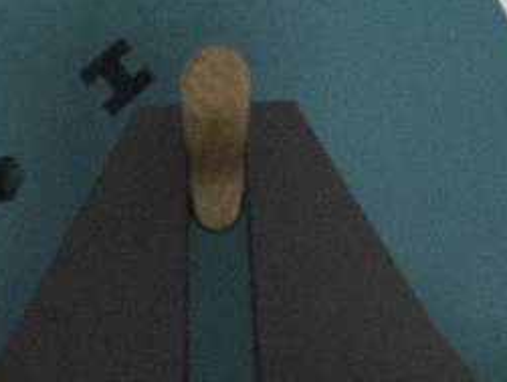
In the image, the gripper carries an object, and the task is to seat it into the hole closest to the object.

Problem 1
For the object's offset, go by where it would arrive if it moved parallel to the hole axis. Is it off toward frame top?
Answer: No

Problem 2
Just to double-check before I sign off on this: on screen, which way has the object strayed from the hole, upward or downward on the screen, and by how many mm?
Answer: Downward, 0.7 mm

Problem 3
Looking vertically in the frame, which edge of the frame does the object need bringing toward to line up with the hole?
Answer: The top edge
